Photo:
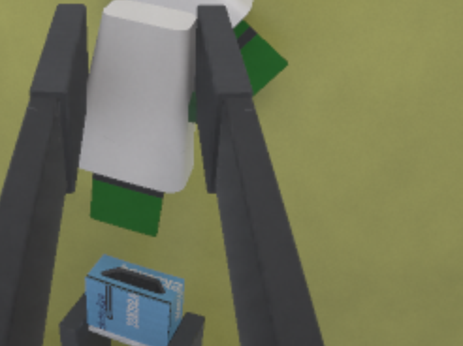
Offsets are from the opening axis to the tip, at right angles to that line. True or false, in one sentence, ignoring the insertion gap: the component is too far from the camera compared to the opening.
False, it is not too far from the camera.
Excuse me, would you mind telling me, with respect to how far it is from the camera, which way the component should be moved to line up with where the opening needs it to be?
Farther from the camera
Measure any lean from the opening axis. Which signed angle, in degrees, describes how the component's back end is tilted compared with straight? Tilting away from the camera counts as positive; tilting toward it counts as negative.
-3°
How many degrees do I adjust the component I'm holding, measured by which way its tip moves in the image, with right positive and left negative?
5°
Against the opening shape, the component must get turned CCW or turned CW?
CW
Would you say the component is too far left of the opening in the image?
Yes
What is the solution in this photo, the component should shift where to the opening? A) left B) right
B
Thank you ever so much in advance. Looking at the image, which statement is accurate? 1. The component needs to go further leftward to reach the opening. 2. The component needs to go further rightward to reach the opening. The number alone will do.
2
